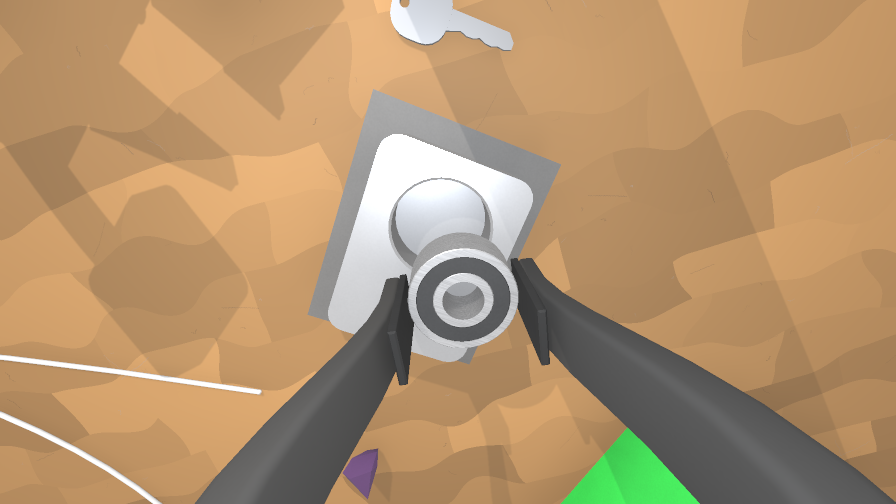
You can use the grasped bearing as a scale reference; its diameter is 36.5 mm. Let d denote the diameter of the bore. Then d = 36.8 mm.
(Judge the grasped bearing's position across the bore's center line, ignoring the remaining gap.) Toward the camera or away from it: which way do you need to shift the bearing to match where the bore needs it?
Toward
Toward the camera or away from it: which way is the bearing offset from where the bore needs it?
Away
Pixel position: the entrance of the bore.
(441, 230)
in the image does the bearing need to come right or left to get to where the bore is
left
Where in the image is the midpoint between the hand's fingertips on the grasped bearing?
(461, 287)
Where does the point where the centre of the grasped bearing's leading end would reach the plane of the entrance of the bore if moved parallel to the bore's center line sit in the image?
(459, 274)
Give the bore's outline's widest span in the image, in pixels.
100 px
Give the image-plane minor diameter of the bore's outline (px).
96 px
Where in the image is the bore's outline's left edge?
(391, 235)
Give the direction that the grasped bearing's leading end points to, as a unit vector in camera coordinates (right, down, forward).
[-0.03, -0.34, 0.94]
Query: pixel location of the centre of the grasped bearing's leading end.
(460, 279)
